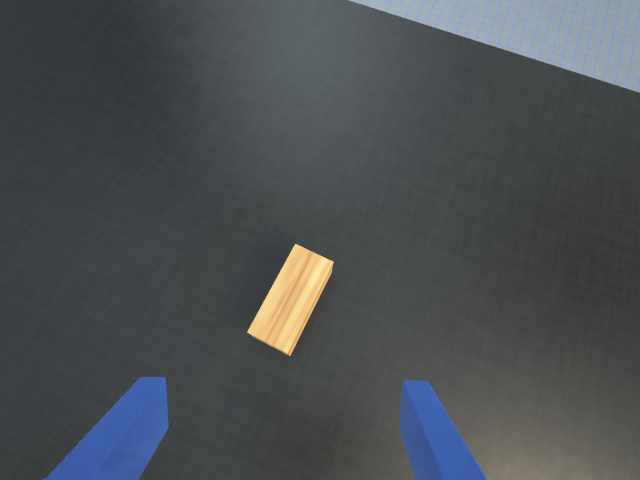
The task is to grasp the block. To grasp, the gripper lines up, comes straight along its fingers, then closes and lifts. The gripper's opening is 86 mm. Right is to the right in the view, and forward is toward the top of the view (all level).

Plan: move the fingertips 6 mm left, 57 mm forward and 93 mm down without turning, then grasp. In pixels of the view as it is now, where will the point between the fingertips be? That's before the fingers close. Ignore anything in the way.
[287, 299]

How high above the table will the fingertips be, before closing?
34 mm

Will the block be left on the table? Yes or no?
Yes
